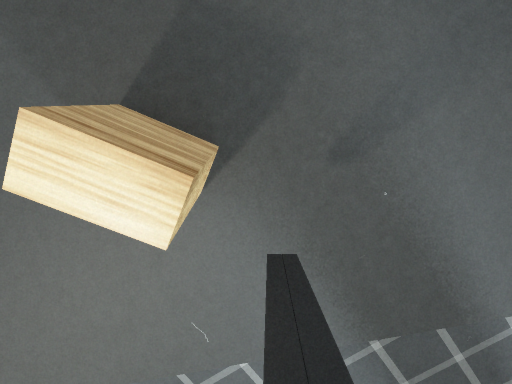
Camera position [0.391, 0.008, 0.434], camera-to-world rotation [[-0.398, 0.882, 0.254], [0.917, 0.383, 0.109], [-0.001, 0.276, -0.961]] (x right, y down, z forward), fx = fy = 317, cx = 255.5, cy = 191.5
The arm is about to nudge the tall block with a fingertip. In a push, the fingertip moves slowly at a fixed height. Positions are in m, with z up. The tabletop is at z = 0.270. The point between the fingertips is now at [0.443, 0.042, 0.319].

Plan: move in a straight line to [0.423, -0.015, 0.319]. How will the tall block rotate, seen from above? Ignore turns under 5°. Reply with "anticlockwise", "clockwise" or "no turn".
anticlockwise

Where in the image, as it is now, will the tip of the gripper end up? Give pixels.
[162, 159]

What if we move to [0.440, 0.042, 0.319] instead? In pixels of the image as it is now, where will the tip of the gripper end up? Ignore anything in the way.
[284, 254]

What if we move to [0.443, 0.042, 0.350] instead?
[288, 308]

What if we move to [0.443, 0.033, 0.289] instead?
[260, 223]
